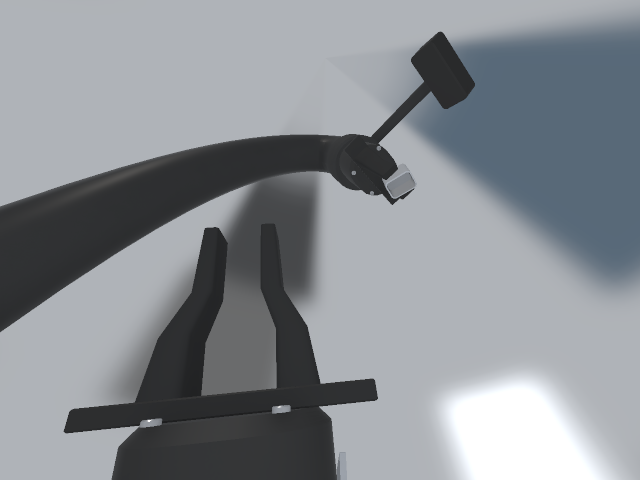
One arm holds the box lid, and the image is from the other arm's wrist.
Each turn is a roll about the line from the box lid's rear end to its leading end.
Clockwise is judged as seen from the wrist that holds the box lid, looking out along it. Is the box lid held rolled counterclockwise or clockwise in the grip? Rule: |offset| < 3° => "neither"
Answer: counterclockwise

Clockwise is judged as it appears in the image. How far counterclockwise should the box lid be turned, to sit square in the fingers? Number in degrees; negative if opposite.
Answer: 8
